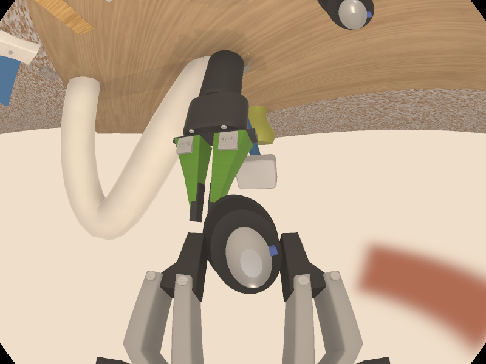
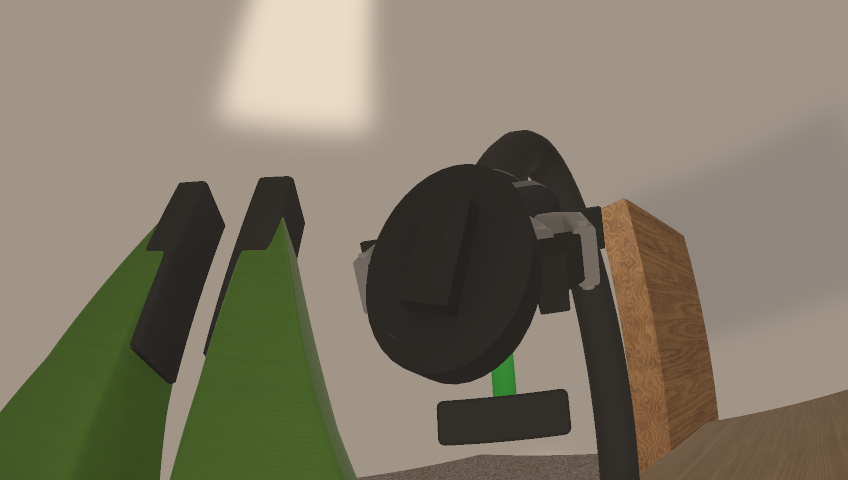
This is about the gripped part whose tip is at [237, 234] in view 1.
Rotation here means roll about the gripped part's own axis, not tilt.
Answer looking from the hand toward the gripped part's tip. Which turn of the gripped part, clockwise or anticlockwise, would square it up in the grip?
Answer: clockwise

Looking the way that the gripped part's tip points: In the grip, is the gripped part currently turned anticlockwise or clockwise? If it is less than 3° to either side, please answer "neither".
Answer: anticlockwise
